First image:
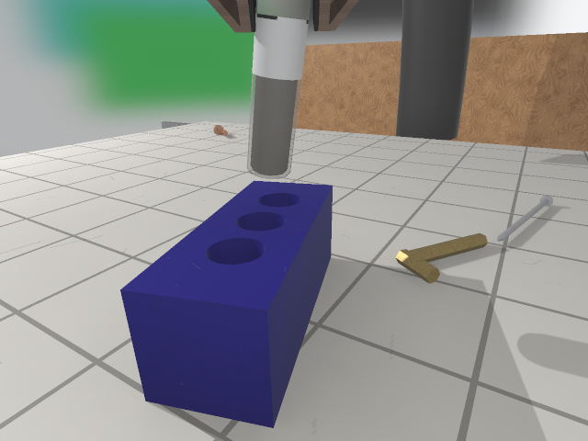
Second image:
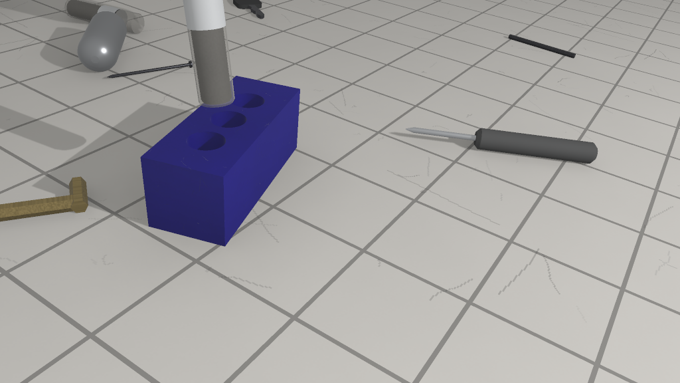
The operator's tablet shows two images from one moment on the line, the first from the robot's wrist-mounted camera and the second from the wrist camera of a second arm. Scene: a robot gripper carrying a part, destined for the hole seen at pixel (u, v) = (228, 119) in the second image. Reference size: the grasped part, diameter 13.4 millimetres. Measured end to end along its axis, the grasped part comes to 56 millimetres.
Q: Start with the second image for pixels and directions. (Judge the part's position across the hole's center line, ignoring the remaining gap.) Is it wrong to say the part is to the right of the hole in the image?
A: Yes

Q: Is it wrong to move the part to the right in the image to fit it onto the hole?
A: No

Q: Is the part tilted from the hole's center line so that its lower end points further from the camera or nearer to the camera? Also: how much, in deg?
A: Nearer, 8 degrees

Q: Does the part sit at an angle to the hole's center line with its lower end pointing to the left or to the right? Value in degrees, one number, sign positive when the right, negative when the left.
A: 6

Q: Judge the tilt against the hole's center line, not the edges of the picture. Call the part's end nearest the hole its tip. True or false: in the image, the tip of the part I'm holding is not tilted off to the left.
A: True

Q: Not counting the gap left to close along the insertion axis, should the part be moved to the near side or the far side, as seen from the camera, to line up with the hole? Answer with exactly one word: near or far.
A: far

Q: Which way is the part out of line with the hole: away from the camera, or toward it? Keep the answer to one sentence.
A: It is out of line toward the camera.

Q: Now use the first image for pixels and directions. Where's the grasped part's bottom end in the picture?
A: [268, 171]

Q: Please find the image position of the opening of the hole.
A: [261, 220]

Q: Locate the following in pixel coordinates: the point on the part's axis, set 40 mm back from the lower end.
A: [281, 25]

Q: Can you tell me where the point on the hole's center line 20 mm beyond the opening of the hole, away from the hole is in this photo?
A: [257, 153]

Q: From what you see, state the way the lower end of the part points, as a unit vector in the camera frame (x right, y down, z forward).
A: [-0.12, 0.87, 0.48]

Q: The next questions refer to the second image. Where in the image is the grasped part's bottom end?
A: [217, 102]

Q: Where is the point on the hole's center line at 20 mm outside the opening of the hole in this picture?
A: [227, 72]

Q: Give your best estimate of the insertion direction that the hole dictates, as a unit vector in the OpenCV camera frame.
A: [-0.09, 0.82, 0.56]

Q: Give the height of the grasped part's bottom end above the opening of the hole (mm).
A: 12.1 mm

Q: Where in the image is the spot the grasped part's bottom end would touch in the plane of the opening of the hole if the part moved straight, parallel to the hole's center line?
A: [217, 130]

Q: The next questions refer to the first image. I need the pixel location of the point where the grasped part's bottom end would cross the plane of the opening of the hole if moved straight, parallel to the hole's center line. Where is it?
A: [270, 208]
